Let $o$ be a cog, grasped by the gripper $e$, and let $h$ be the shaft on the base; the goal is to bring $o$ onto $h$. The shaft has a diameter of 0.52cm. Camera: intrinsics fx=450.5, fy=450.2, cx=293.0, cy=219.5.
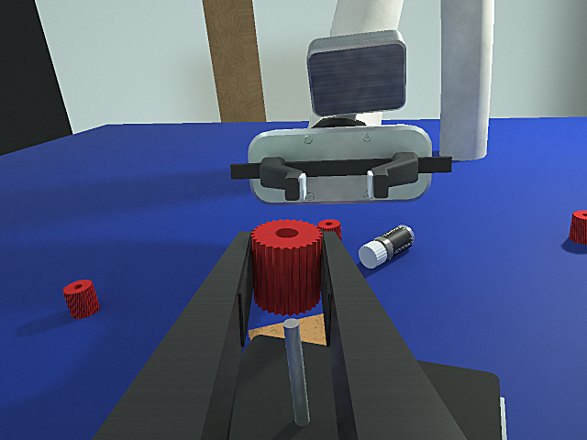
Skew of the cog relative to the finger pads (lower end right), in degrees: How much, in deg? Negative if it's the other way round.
0
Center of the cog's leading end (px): x=287, y=296
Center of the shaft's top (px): x=291, y=323
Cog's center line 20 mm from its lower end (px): x=286, y=238
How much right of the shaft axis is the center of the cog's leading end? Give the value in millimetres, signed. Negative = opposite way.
-0.3
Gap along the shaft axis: 10.0 mm
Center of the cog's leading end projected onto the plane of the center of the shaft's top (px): x=290, y=323
